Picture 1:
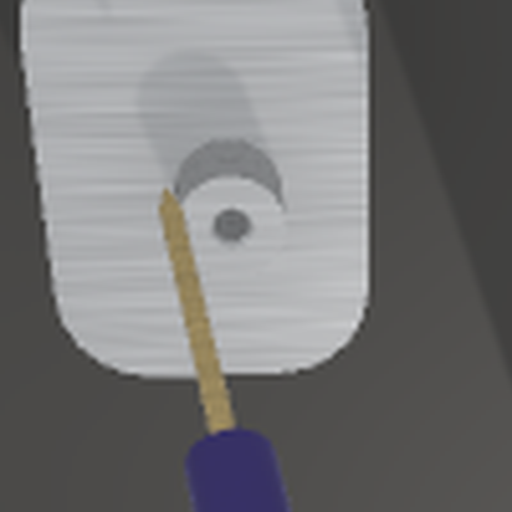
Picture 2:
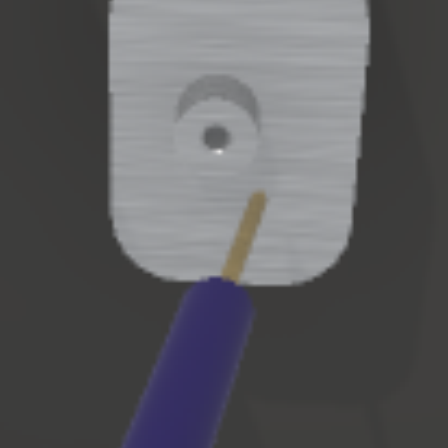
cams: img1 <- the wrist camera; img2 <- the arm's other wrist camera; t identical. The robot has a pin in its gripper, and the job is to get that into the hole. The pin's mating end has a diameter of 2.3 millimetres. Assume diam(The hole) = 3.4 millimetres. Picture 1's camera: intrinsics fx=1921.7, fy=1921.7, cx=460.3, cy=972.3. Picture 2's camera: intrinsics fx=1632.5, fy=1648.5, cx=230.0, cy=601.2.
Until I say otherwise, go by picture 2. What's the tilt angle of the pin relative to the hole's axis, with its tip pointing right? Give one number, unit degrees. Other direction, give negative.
7
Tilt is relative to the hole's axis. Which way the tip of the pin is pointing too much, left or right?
It points too much to the right.
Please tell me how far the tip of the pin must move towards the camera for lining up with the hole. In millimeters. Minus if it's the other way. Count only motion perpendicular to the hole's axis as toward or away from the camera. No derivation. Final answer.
6
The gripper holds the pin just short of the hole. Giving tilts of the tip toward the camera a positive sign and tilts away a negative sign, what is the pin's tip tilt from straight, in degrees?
-7°
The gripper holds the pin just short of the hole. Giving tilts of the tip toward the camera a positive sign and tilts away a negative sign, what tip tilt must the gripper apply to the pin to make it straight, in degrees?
+7°
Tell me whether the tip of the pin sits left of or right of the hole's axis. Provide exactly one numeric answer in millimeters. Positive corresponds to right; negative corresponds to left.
6
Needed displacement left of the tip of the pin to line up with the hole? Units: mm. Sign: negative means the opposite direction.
6
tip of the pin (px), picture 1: (165, 188)
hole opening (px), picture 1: (231, 228)
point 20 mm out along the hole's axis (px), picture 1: (240, 340)
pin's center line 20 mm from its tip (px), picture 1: (197, 324)
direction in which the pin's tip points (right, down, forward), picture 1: [-0.23, -0.84, 0.49]
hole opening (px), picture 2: (216, 139)
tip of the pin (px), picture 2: (261, 191)
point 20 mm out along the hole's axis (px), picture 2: (210, 215)
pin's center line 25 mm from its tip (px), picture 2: (234, 265)
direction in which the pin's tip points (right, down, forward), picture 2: [0.15, -0.56, 0.82]
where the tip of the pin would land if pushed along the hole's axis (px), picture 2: (262, 182)
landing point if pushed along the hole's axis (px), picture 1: (164, 175)
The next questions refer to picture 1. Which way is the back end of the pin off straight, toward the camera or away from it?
Away from the camera, by 7°.
